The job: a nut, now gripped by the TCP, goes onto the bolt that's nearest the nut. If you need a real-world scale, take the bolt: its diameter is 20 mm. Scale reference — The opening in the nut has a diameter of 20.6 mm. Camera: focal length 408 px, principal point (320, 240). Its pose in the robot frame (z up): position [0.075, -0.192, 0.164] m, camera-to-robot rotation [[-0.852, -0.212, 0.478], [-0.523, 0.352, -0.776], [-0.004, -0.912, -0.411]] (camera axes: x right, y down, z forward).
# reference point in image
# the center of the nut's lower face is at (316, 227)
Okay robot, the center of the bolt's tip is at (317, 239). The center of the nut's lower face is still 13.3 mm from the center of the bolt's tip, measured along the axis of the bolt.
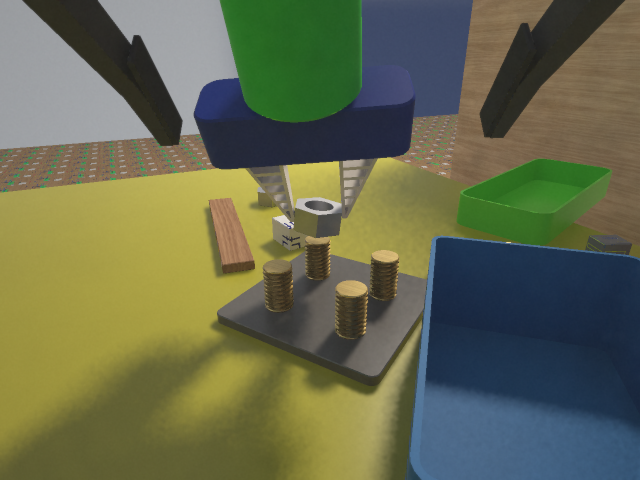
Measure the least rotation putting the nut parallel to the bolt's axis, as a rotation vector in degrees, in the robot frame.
[-3, 6, 0]
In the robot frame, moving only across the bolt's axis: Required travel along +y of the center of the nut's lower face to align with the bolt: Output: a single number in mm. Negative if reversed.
-9
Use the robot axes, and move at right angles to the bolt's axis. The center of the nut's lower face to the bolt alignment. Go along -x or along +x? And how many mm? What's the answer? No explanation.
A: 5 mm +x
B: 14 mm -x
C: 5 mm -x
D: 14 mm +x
A
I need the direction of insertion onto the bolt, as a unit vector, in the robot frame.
[0.00, 0.00, -1.00]
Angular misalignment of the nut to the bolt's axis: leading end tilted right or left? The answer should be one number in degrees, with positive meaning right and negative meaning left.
-6
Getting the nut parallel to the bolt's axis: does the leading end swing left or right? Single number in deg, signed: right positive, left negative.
6
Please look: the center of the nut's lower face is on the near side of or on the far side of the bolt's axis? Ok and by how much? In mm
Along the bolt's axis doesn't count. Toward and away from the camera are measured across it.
10 mm to the near side
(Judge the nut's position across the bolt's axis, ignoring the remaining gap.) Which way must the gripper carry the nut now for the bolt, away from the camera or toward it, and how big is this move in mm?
Away from the camera, 10 mm.
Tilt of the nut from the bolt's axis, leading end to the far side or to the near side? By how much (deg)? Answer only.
0°
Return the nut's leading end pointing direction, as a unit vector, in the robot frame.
[0.10, 0.05, -0.99]
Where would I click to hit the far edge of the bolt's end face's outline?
(317, 234)
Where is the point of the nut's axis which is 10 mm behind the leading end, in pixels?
(318, 214)
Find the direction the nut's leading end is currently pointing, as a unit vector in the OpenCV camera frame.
[-0.11, 0.90, 0.41]
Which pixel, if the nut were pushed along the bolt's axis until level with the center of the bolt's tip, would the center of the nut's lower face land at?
(316, 244)
